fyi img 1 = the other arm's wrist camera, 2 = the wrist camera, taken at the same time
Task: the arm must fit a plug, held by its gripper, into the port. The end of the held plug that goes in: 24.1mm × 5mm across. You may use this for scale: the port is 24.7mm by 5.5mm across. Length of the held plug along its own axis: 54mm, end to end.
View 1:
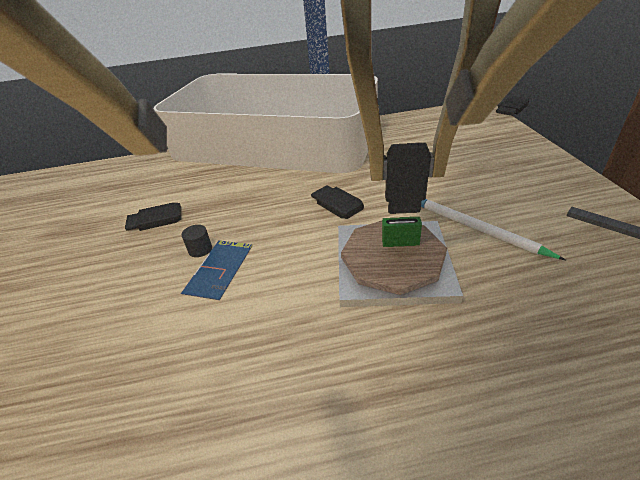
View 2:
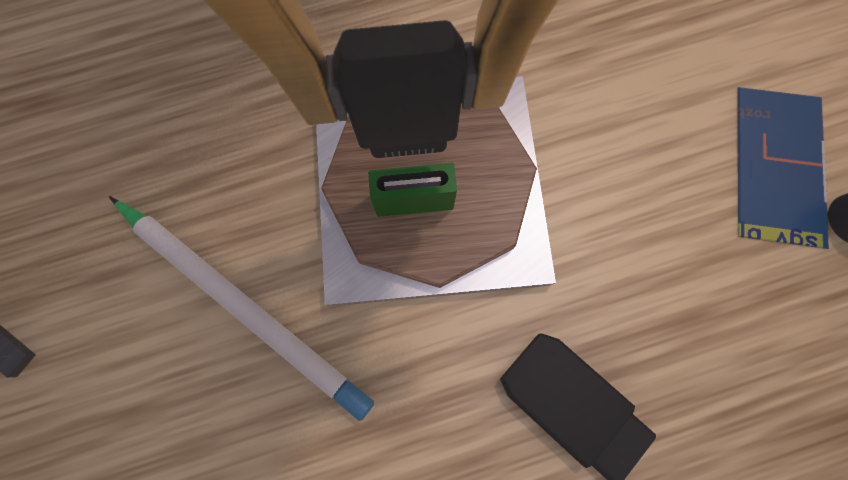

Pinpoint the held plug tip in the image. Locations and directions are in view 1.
[404, 211]
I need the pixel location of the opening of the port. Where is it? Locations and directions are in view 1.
[401, 221]
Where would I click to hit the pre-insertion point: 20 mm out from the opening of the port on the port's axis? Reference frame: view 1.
[403, 199]
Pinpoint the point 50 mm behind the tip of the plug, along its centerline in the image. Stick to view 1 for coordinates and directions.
[408, 150]
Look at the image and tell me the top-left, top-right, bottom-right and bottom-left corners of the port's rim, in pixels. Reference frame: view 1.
[385, 219], [417, 218], [418, 222], [386, 224]
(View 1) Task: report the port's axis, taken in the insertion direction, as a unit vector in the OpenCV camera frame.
[0.08, 0.76, 0.64]
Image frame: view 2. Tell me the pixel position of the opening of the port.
[412, 180]
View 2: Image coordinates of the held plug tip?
[408, 148]
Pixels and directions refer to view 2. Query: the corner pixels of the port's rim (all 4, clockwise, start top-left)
[376, 176], [447, 169], [448, 185], [377, 191]
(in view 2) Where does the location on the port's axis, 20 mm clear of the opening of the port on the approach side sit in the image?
[410, 157]
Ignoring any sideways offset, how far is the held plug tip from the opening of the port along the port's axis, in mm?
13.5 mm
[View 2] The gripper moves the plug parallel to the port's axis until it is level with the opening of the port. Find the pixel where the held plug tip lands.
[410, 164]
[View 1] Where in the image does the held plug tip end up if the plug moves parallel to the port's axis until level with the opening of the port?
[403, 225]
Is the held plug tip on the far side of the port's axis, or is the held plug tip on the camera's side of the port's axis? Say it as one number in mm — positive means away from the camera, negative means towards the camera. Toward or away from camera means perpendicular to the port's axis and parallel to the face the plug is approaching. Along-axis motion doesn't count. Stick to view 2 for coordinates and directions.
5.9
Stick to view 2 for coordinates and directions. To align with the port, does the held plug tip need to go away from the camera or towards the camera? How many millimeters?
Towards, 5.9 mm
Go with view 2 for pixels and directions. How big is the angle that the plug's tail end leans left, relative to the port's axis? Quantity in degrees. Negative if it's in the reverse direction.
0
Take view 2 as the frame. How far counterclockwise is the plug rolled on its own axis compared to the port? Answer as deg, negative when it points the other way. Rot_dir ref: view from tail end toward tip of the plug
0
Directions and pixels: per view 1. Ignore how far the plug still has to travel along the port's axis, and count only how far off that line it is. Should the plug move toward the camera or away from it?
away
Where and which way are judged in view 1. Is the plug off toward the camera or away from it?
toward
